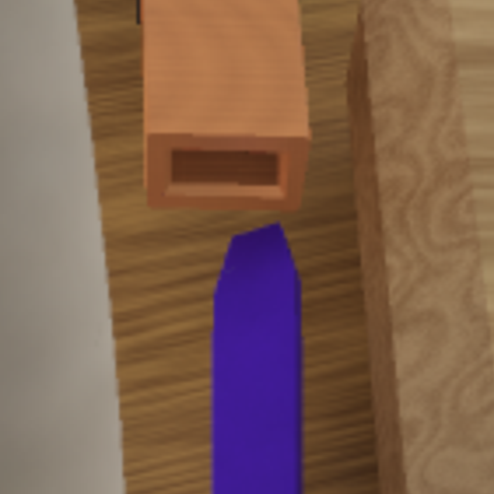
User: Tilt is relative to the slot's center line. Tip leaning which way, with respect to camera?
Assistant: Toward the camera.

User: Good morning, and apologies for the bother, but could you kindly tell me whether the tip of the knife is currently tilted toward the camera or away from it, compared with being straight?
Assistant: Toward

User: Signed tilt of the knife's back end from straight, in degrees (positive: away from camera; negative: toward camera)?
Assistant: +5°

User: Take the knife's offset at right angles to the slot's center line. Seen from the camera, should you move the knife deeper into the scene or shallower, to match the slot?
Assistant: Shallower

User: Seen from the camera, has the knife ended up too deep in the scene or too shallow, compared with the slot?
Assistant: Too deep

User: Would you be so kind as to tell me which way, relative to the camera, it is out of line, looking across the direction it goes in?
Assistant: Away from the camera

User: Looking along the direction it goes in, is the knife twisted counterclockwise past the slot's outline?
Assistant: Yes.

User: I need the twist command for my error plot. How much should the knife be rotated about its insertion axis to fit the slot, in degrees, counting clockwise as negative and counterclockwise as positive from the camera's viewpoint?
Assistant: -28°

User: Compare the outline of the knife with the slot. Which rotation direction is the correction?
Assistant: Clockwise

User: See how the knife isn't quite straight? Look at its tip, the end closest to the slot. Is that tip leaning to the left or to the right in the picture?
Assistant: Right

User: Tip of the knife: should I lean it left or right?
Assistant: Left.

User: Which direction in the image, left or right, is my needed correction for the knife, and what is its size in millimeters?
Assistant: Left, 3.3 mm

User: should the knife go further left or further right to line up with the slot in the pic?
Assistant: further left
